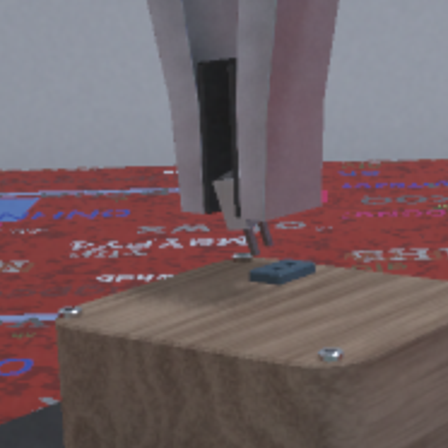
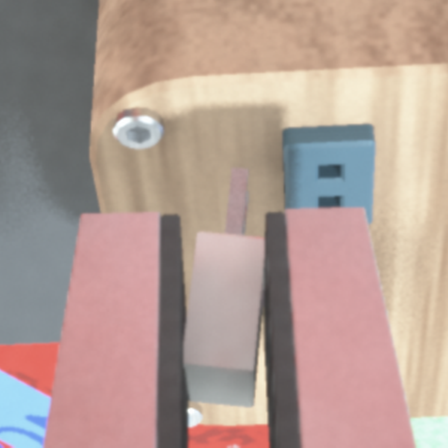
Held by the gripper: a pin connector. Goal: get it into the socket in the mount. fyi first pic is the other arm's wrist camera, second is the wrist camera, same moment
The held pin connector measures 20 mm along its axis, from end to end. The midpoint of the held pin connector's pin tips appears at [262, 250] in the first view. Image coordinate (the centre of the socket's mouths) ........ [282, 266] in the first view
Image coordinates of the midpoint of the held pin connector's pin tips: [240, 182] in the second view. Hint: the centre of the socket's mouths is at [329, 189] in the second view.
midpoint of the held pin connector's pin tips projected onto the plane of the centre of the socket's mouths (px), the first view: [262, 258]

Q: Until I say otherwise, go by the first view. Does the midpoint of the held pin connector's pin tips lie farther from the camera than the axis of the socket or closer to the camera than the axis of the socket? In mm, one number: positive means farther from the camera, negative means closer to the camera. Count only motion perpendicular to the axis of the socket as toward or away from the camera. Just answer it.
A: 8.7

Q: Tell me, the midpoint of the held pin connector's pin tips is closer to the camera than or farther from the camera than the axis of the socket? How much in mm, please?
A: farther, 8.7 mm
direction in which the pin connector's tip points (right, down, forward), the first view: [0.24, 0.91, 0.34]

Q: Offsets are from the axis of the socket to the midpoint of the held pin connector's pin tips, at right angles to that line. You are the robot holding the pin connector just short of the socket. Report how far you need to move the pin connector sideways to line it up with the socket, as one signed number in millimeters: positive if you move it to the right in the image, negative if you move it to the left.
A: +4.3 mm

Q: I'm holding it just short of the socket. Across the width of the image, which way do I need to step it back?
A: To the right.

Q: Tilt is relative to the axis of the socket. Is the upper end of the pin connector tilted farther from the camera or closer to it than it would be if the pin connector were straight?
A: closer
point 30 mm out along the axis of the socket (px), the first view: [277, 133]
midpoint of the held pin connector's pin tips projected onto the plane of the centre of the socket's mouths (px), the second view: [239, 166]
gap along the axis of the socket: 1.9 mm
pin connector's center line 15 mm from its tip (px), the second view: [224, 337]

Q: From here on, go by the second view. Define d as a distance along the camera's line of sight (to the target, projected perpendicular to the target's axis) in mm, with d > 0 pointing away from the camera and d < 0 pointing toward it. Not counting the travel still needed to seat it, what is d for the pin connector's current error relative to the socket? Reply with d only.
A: -4.5

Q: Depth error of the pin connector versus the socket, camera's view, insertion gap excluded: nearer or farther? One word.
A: nearer

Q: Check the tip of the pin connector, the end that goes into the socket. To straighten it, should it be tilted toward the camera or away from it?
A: Away from it
